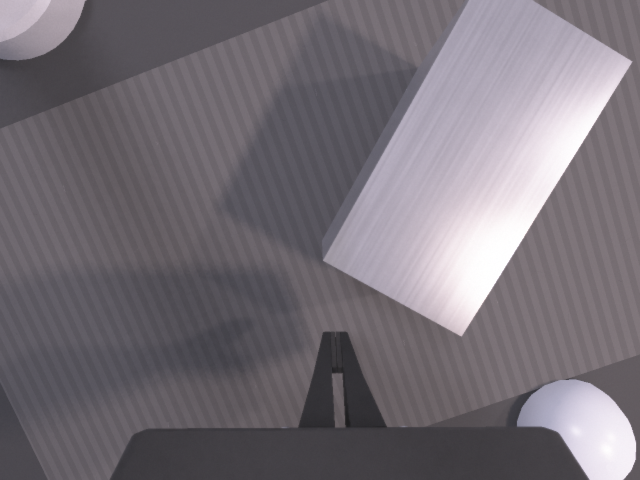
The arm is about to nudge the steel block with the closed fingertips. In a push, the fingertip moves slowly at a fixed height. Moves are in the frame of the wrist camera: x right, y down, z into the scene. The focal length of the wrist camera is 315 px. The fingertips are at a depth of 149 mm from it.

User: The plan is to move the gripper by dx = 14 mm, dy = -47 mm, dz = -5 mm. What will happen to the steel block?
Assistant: It slides, and turns clockwise by about 5° (seen from above).

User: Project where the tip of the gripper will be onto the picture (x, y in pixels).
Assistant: [366, 235]

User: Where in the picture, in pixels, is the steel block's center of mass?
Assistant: [435, 175]

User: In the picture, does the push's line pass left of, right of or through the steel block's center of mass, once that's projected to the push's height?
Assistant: Left of it
